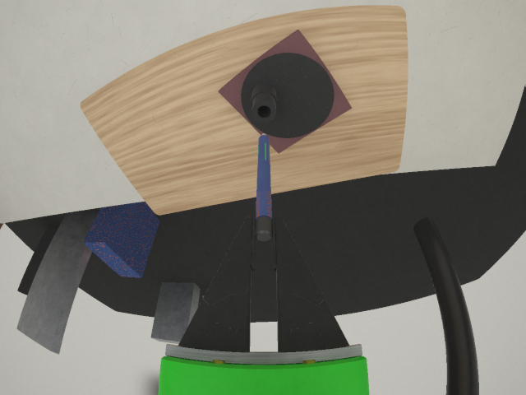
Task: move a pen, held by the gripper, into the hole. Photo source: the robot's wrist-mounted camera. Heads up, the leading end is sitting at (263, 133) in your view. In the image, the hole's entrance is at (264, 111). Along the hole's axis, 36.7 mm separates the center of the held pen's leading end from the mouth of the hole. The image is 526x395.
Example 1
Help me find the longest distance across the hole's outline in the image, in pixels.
14 px
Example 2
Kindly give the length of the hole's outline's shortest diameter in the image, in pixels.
12 px
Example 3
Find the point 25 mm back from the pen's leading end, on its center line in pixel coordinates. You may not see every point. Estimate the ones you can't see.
(263, 146)
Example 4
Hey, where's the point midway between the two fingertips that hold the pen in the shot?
(263, 218)
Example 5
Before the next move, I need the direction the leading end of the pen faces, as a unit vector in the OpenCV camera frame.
[0.00, -0.70, 0.71]
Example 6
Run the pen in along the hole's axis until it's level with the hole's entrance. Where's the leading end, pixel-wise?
(263, 116)
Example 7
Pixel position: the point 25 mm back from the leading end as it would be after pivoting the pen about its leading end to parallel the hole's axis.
(263, 147)
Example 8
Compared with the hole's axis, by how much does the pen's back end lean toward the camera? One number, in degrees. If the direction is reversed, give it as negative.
2
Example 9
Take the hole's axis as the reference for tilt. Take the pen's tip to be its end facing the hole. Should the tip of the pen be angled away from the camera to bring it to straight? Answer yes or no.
no
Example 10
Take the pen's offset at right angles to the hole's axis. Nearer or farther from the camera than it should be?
farther
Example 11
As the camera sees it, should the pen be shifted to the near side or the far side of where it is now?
the near side
